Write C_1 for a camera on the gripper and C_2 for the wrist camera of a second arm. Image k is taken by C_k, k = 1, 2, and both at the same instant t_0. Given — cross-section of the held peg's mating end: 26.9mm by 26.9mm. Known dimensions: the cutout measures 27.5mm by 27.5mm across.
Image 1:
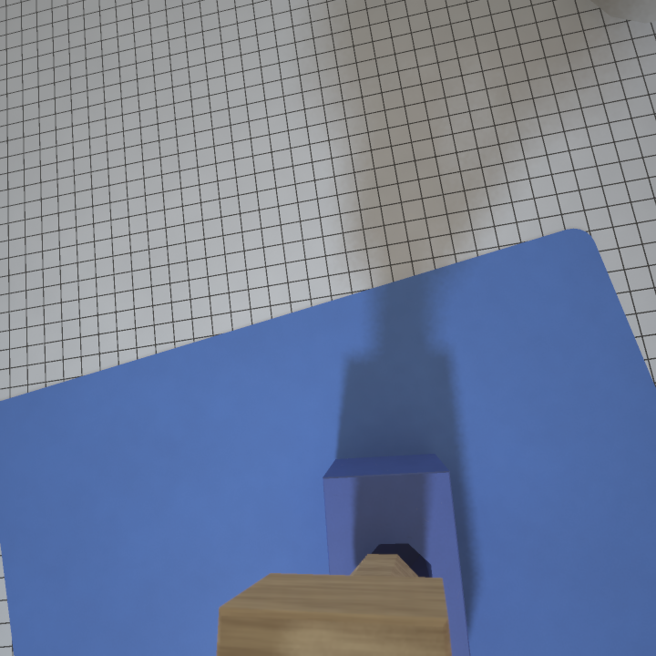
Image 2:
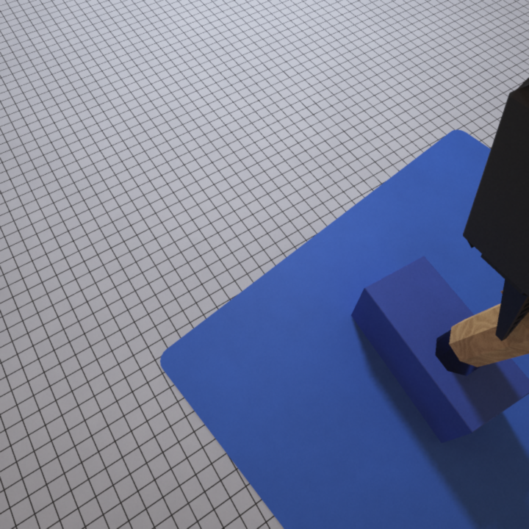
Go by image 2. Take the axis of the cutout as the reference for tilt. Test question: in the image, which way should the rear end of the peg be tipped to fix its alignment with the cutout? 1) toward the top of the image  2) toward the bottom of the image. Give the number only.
1
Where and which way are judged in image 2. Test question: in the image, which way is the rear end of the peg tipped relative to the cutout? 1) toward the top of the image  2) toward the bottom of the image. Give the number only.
2
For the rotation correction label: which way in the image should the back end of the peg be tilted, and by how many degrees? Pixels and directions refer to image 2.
Left, 9°
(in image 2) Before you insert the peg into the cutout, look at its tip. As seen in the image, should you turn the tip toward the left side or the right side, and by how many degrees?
The right side, 9 degrees
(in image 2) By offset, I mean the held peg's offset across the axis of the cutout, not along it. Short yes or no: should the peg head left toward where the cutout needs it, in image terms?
Yes
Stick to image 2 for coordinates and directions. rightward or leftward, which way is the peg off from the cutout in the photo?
rightward
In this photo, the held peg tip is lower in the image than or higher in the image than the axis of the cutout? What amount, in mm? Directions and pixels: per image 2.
higher, 3 mm
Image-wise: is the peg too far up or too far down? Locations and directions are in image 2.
Too far up
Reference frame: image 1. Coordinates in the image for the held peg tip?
[384, 595]
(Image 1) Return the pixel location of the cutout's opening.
[396, 581]
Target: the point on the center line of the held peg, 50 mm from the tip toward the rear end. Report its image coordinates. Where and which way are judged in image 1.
[367, 649]
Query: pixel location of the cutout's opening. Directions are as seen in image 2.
[458, 352]
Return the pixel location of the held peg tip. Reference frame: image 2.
[470, 342]
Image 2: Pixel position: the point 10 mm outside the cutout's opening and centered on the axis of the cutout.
[464, 347]
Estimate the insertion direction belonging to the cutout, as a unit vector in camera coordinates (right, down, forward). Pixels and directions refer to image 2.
[-0.01, 0.48, 0.88]
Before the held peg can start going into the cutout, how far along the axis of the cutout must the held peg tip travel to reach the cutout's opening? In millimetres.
11 mm
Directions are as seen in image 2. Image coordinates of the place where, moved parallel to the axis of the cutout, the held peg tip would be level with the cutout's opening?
[463, 348]
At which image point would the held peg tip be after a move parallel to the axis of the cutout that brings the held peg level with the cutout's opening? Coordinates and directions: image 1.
[384, 582]
